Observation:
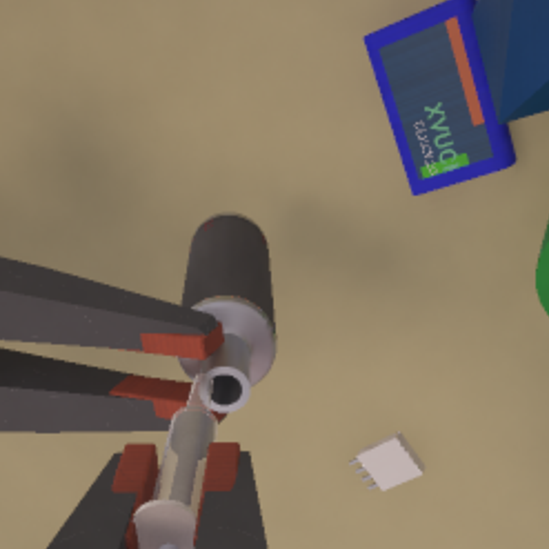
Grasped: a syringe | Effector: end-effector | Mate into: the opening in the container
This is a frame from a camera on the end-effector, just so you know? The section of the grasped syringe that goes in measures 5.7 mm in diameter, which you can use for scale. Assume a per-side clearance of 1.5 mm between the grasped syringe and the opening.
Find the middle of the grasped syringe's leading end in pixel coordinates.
(203, 381)

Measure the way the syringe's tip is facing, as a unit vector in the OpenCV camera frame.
[0.00, -0.55, 0.84]

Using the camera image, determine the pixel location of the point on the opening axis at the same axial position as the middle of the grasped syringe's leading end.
(224, 390)

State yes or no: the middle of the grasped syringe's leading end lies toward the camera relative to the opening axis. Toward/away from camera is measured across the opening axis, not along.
yes

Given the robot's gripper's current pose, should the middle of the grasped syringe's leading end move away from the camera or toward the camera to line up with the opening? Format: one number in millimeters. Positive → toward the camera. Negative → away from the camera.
-2.1

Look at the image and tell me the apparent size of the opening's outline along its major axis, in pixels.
35 px

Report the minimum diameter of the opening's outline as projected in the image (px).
31 px

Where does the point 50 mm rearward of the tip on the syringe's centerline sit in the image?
(180, 497)

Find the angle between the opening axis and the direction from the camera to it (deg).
27°

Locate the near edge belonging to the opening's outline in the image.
(225, 374)

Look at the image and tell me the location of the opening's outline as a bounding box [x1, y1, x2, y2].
[207, 374, 242, 405]

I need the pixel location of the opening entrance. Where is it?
(224, 390)

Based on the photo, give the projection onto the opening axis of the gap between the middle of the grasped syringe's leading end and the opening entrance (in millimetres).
0.2 mm

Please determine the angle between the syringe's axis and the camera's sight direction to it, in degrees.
27°
